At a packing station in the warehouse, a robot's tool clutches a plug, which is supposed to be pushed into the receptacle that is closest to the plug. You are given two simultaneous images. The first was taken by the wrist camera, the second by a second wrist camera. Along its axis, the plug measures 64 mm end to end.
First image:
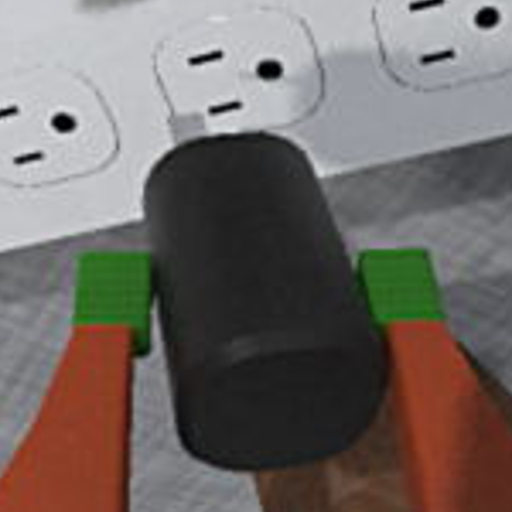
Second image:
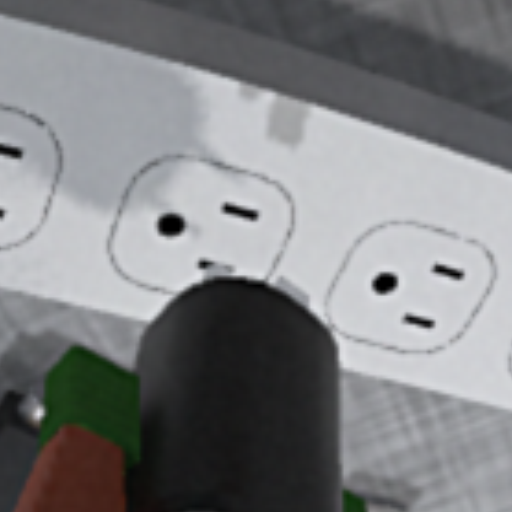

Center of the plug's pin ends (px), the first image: (212, 143)
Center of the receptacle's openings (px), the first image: (240, 77)
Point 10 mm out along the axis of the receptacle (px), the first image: (242, 108)
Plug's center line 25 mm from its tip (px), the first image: (236, 229)
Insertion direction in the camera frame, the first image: [0.01, -0.68, 0.73]
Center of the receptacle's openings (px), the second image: (201, 233)
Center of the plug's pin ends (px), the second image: (244, 293)
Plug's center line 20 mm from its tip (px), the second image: (237, 367)
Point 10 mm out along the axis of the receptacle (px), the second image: (206, 264)
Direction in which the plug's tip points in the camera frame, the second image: [0.12, -0.63, 0.77]
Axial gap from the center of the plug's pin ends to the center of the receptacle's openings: 17.2 mm
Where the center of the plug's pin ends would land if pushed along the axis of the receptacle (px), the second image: (234, 237)
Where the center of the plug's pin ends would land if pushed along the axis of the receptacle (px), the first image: (212, 87)
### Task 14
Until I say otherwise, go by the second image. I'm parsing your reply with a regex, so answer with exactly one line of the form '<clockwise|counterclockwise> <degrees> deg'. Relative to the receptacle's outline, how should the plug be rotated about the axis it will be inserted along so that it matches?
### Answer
counterclockwise 18 deg
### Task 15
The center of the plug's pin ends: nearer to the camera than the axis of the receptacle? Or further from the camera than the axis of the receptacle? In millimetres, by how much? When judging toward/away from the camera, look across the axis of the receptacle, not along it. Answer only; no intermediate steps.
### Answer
2.2 mm further
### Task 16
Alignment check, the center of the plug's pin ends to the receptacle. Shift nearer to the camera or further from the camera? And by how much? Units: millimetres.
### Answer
2.2 mm nearer
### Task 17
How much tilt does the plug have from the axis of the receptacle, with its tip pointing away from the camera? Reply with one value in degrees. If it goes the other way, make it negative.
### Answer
+3
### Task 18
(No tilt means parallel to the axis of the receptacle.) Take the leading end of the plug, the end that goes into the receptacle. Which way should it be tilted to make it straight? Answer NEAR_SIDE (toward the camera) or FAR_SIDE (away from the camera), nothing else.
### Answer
NEAR_SIDE
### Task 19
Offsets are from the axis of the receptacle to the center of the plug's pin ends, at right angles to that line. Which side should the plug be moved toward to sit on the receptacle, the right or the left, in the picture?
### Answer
left
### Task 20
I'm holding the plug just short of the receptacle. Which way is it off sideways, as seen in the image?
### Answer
Right.
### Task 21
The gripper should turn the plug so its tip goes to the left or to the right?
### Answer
So the tip goes to the left.
